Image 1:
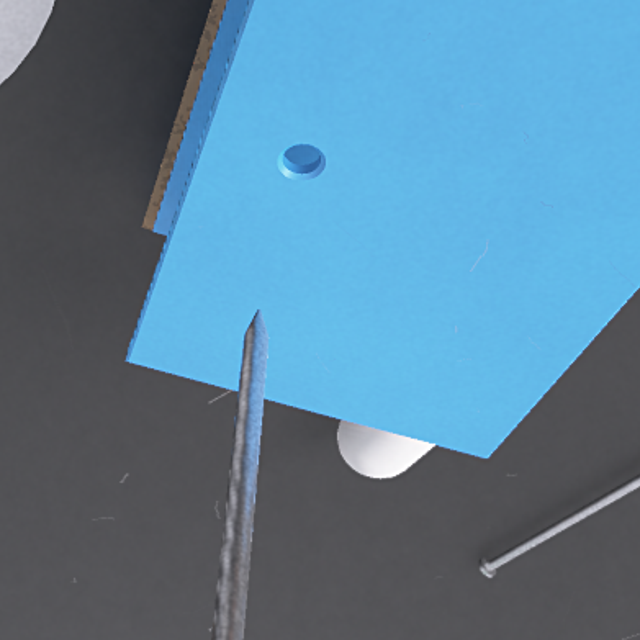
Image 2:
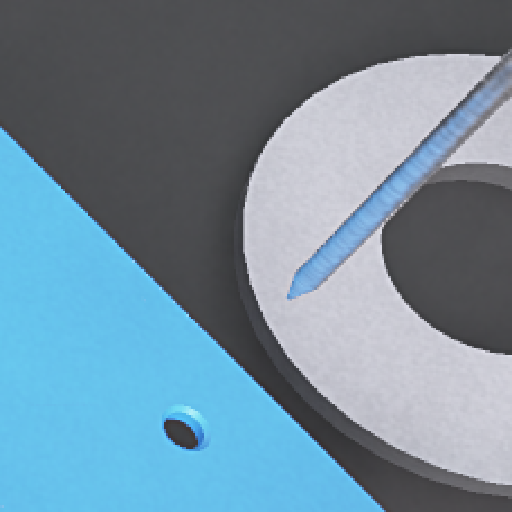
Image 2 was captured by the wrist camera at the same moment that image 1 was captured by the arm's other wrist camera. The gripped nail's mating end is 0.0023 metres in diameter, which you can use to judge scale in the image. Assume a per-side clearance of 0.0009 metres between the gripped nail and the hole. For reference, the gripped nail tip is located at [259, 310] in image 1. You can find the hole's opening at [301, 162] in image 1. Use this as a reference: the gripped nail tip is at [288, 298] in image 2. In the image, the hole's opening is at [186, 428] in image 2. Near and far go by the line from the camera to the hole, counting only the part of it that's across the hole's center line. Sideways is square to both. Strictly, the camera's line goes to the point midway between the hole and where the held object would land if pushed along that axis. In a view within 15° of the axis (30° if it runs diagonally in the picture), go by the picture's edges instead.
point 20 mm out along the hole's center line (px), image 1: [292, 293]
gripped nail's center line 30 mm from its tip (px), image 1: [231, 596]
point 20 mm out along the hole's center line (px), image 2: [281, 335]
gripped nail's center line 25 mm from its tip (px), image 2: [448, 137]
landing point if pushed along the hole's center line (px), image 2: [187, 400]
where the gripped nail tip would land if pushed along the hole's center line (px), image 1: [272, 170]
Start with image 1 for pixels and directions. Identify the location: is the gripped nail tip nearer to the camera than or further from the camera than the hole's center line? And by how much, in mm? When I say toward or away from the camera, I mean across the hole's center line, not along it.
further, 1.4 mm
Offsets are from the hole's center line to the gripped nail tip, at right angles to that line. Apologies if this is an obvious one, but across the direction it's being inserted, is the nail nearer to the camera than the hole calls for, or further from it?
further
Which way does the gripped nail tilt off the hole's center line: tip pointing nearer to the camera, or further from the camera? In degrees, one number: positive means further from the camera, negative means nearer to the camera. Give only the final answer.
0
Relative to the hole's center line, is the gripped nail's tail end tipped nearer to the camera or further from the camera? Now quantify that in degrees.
0 deg
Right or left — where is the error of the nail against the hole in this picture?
Left
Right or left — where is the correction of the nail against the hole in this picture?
Right
